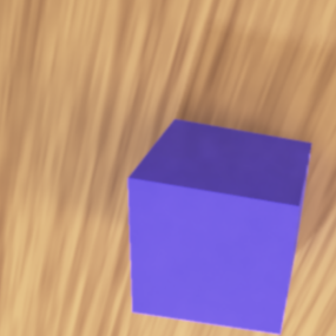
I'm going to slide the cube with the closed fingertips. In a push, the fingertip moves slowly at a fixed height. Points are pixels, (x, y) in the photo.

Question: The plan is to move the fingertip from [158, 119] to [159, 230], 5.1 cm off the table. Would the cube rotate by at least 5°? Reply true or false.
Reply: true
